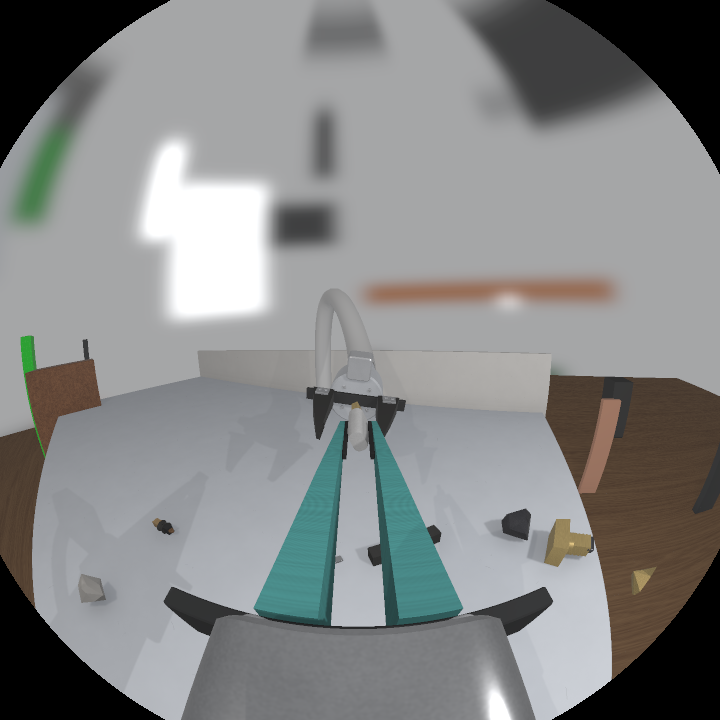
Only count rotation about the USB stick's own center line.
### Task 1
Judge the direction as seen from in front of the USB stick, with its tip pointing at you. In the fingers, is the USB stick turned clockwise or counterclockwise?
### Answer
clockwise

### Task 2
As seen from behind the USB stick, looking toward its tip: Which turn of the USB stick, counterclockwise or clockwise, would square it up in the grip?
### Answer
clockwise

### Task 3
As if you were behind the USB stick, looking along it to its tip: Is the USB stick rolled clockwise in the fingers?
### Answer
no

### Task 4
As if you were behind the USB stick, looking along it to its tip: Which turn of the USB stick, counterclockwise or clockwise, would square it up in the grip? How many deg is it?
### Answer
24.6° clockwise
